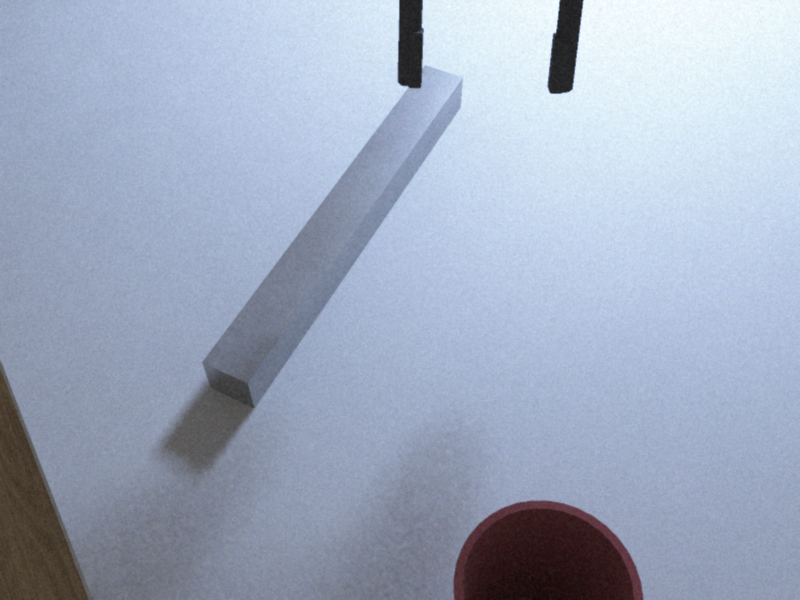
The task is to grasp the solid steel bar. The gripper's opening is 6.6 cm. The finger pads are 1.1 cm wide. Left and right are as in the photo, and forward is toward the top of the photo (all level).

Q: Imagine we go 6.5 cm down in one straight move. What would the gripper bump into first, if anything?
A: Nothing
